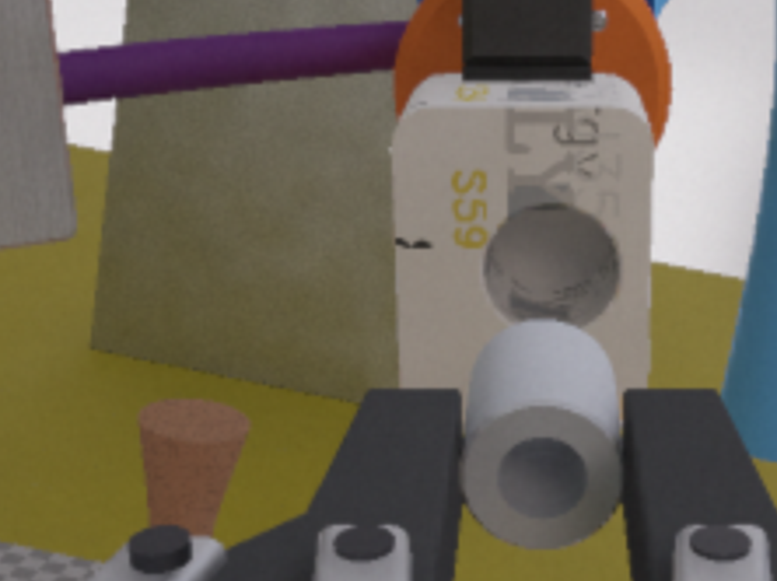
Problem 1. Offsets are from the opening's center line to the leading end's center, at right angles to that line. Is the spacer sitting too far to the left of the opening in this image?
Yes
